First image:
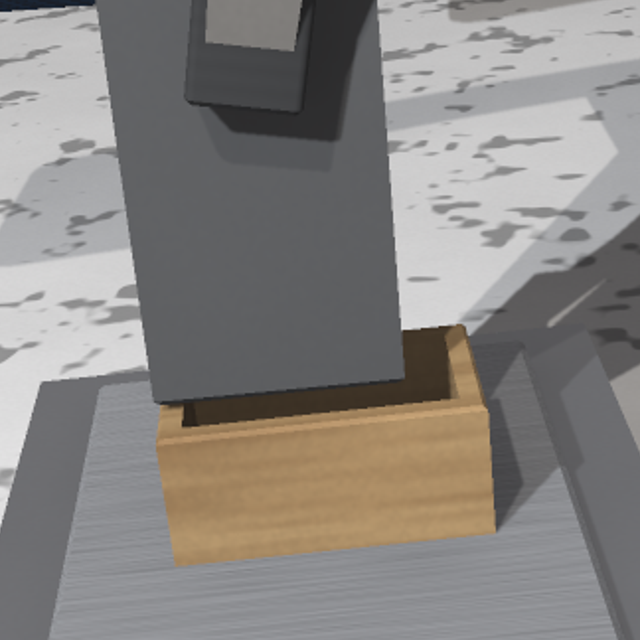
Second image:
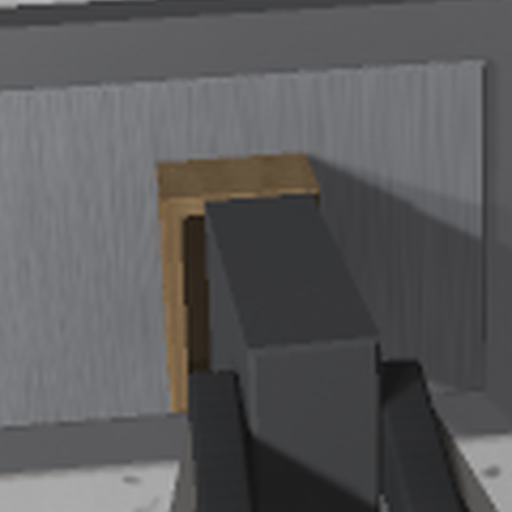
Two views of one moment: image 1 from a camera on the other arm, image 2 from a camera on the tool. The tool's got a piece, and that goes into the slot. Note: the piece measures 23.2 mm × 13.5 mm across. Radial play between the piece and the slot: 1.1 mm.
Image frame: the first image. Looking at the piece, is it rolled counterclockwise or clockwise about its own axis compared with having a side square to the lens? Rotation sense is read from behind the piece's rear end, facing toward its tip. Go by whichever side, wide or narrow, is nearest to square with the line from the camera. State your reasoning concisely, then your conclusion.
Across its tip, its midline runs from [164, 380] to [394, 358]
Square to the camera, that would run from [164, 382] to [393, 357]
So it's rolled about 2° clockwise
Final answer: clockwise

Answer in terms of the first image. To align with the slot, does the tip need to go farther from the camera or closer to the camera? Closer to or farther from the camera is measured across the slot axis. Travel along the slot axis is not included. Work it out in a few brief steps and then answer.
The first image: tip at [279, 369], slot at [317, 378]
The second image: tip at [260, 279], slot at [245, 304]
Let g be the gap along the axis, d the offset away from the first image's camera, and s the offset to the right in the first image
s ≈ -3.5 mm
In the first image it looks 1.3 mm out along the axis: 0.92 g + 0.4 d = 1.3
In the second image it looks 2.6 mm across the axis (right is positive): 0.99 d - 0.15 s = 2.6
Solving: g = 0.5 mm, d = 2.1 mm
Final answer: closer

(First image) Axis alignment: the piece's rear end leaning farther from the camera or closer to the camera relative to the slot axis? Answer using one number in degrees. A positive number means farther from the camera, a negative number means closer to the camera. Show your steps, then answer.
Tip at [279, 369]
20 mm back along its center line: [256, 163]
If it were straight, that would be at [253, 165]
The difference has a component of 2.2 px farther from the camera
At about 3.21 px/mm, that's 2.2 / 3.21 = 0.7 mm
Its rear end leans asin(0.7 / 20) = 2° that way, so its tip points closer to the camera
Final answer: +2

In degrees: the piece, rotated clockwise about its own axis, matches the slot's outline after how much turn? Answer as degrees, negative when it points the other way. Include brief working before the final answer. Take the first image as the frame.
Across its tip, its midline runs from [164, 380] to [394, 358]
Matched to the slot, that would run from [164, 380] to [394, 358]
So it's rolled about 0°
Final answer: 0
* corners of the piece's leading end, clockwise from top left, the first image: [168, 357], [390, 336], [398, 382], [161, 405]
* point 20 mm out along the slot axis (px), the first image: [294, 172]
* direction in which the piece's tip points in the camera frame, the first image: [0.10, 0.89, 0.45]
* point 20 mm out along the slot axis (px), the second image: [264, 386]
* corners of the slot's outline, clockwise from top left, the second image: [180, 216], [302, 208], [307, 388], [189, 397]
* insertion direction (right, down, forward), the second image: [-0.06, -0.23, 0.97]
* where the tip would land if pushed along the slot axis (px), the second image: [259, 277]
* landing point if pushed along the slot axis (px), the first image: [279, 374]
